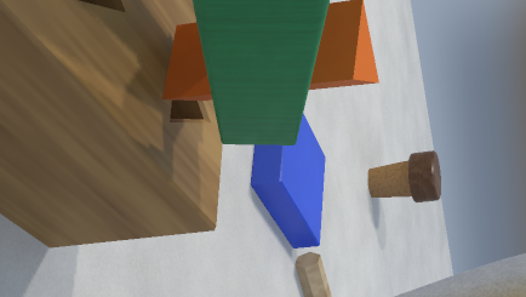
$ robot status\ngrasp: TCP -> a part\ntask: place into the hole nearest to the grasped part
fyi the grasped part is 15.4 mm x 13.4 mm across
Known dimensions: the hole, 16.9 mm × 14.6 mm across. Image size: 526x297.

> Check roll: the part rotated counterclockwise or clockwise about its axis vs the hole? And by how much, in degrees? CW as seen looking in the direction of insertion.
0°
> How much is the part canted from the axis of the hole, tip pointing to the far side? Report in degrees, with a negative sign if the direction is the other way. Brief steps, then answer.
If it were straight, the part would be seen about 67° from end-on
It's seen about 62° from end-on
Its back end leans 67 - 62 = 5° to the near side, so its tip points to the far side
Final answer: 5
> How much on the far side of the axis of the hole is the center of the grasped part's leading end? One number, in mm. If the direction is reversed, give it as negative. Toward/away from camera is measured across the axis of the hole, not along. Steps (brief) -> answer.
Tip at [180, 75], hole at [187, 92]
Gap along the axis ≈ 1.0 mm
Pushed straight in, it lands at [175, 76]
Its miss has a component of 8.3 px to the near side
Scale that way ≈ 2.11 px/mm
Offset = 8.3 / 2.11 = 3.9 mm
Final answer: -3.9
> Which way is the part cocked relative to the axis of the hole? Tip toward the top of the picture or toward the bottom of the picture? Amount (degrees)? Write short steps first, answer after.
Tip at [180, 75]
30 mm back along its center line: [335, 57]
If it were straight, that would be at [338, 47]
The difference has a component of 9.2 px toward the bottom of the picture
At about 6.07 px/mm, that's 9.2 / 6.07 = 1.5 mm
Its back end leans asin(1.5 / 30) = 3° that way, so its tip points toward the top of the picture
Final answer: Up, 3°
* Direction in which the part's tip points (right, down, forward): [-0.91, -0.01, 0.41]
